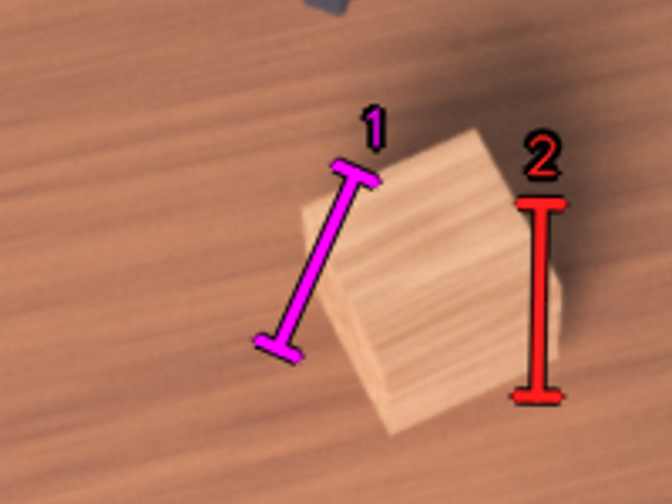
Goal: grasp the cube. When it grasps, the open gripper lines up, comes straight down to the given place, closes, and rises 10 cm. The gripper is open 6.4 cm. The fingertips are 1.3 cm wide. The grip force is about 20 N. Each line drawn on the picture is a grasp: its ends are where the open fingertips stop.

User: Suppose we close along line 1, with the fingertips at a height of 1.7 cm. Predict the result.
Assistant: It slips out as the fingers close.
